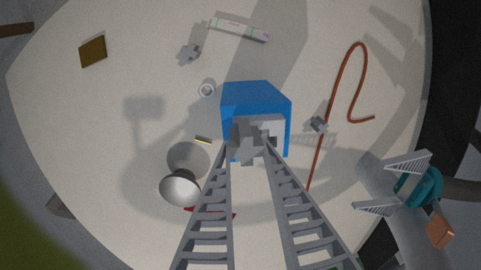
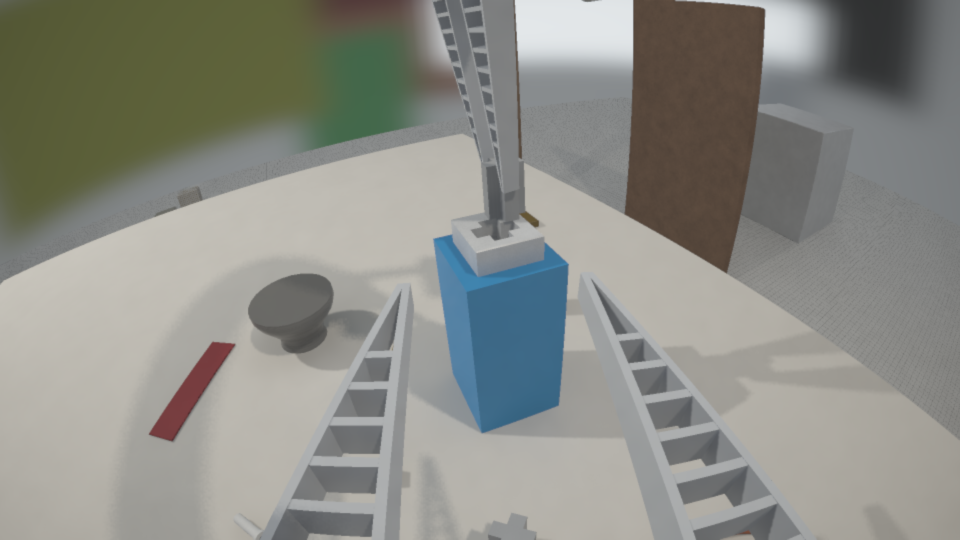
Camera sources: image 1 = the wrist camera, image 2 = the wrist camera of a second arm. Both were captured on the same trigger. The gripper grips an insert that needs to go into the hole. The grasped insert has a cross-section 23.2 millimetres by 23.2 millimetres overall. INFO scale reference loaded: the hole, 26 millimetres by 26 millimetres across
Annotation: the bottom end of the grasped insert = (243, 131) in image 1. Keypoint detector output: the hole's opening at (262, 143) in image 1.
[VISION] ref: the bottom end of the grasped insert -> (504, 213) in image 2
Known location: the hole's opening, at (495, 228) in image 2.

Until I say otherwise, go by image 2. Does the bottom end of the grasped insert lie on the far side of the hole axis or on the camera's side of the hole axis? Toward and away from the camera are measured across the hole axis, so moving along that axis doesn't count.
Far side
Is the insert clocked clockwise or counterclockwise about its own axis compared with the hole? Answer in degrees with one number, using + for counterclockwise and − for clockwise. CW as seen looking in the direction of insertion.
-1.2
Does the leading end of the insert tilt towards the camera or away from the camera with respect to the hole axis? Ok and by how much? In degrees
0.4° towards
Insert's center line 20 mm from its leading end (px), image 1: (245, 143)
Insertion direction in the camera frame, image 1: [-0.05, -0.46, 0.88]
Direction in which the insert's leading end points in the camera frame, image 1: [-0.04, -0.46, 0.89]
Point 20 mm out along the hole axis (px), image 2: (493, 196)
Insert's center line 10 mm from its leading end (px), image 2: (504, 198)
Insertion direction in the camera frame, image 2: [0.07, 0.84, 0.53]
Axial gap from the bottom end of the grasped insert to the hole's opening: 0 mm
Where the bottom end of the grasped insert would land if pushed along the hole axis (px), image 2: (505, 213)
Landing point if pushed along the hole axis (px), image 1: (243, 130)
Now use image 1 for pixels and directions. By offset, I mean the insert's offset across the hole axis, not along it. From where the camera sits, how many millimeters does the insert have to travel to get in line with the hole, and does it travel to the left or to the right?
13 mm, to the right
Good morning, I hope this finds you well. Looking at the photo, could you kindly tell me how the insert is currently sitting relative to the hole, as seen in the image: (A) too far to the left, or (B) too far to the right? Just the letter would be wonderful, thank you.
A
